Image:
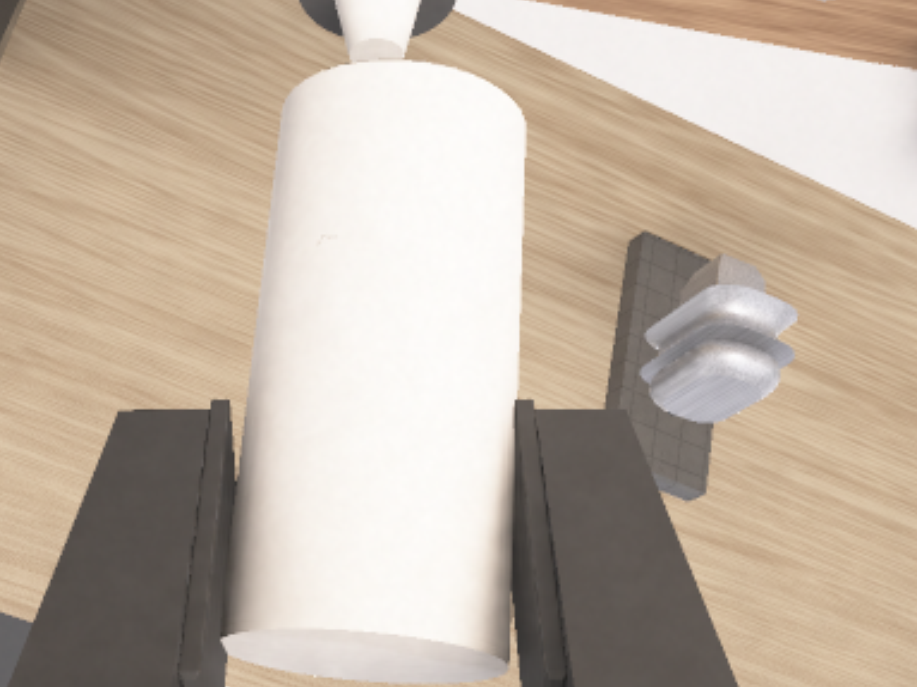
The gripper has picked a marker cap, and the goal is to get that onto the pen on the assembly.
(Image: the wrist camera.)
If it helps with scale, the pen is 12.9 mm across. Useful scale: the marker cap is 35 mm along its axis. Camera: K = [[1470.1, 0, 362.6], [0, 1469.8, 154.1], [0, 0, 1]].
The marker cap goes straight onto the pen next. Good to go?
No. Swing the marker cap's rear end 4° to the right and 6° nearer to the camera, pivoting on its leading end. Shift the marker cap 1.9 mm to the left. Then guide it straight on.
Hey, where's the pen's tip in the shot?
[376, 55]
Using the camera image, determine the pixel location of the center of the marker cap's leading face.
[403, 121]
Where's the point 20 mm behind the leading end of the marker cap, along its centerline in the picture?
[382, 403]
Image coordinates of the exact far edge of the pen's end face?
[376, 72]
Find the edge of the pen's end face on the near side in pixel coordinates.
[376, 38]
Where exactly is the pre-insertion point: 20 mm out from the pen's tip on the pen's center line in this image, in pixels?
[373, 307]
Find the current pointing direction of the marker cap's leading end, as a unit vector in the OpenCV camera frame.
[0.08, -0.88, 0.47]
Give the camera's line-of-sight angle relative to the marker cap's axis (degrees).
61°
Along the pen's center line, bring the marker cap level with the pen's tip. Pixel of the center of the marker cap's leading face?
[403, 53]
